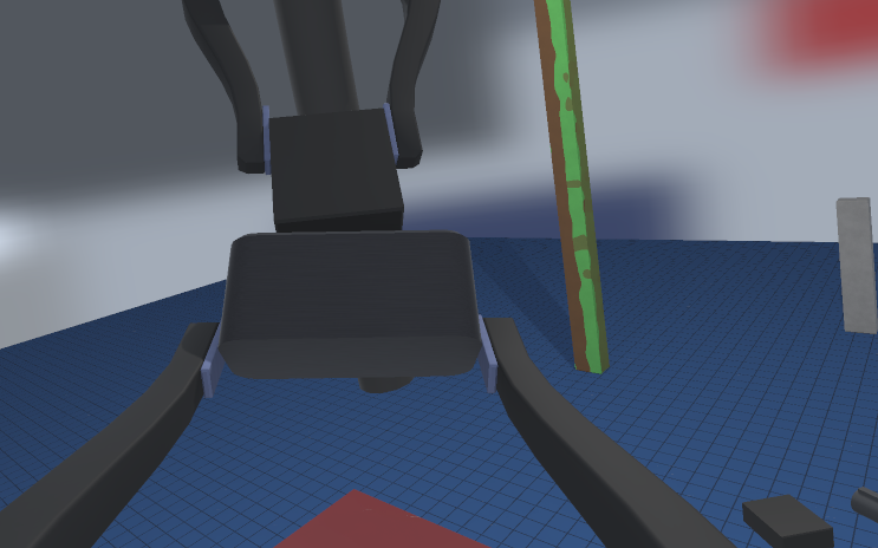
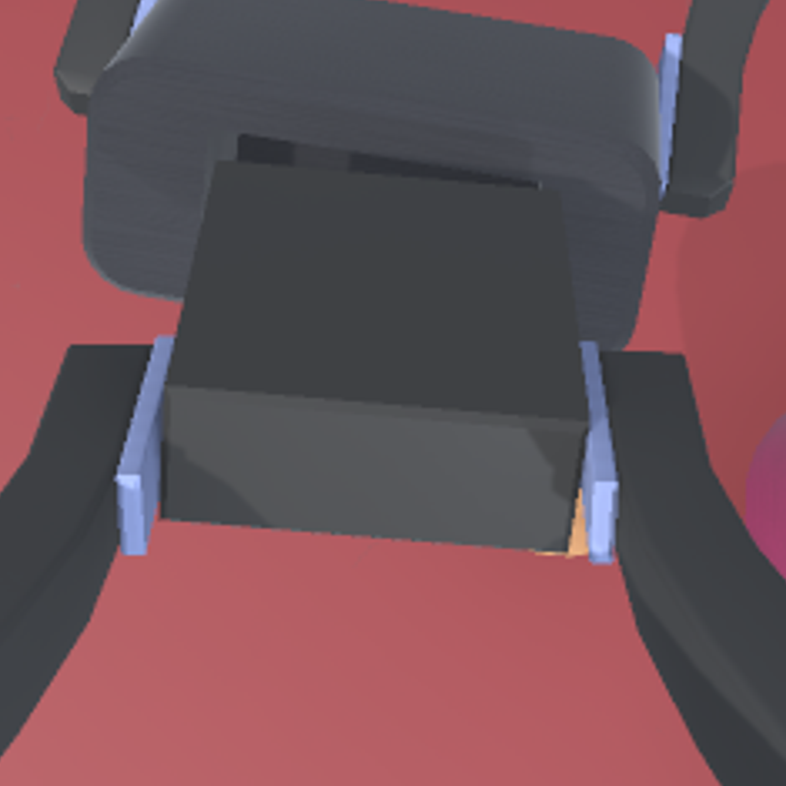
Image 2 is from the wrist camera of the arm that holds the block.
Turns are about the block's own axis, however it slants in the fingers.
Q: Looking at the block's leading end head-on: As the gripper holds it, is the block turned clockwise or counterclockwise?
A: counterclockwise

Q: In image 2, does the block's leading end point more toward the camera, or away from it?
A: away

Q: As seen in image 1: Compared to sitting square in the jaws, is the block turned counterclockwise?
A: yes
